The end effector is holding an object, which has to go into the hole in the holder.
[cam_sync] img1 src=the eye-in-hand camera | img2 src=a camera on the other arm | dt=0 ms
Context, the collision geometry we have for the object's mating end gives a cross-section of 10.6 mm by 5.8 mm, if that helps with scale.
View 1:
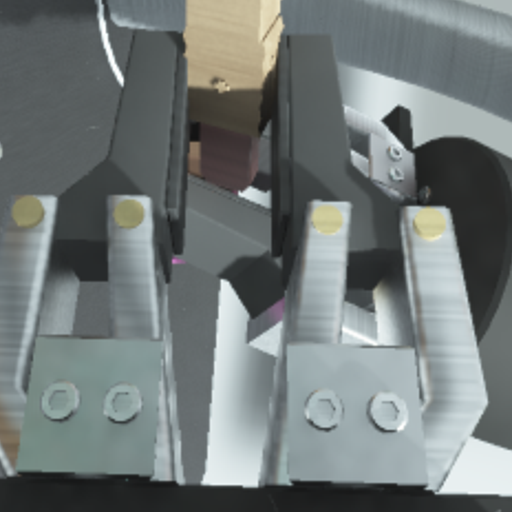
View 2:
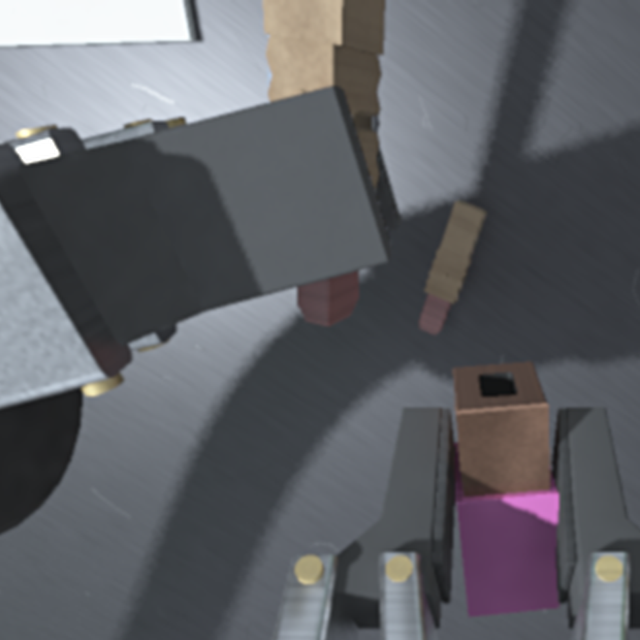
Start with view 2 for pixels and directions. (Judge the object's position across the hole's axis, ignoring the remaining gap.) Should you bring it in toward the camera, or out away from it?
Out away from it
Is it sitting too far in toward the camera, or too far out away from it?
Too far in toward the camera
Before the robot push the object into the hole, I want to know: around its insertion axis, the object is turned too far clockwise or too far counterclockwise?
Too far clockwise
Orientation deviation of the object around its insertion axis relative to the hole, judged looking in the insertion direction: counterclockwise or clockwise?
clockwise
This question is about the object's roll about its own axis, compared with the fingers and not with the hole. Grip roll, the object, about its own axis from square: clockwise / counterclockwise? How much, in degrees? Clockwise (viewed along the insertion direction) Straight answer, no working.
clockwise, 20°
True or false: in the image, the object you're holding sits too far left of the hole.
True
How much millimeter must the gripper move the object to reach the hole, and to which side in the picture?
28.4 mm to the right
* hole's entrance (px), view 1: [190, 129]
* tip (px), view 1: [228, 180]
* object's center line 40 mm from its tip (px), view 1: [234, 8]
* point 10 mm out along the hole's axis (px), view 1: [189, 103]
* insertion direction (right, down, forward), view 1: [-0.01, 0.64, 0.77]
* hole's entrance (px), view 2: [497, 384]
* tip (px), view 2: [329, 317]
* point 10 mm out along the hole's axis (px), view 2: [494, 335]
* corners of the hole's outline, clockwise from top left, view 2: [477, 374], [512, 371], [519, 395], [480, 398]
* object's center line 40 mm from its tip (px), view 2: [327, 26]
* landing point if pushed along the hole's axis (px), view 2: [348, 417]
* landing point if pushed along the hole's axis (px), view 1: [227, 228]
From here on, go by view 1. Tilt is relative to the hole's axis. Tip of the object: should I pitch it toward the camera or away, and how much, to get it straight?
Away, 10°
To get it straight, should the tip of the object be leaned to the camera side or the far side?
Lean it 10° to the far side.
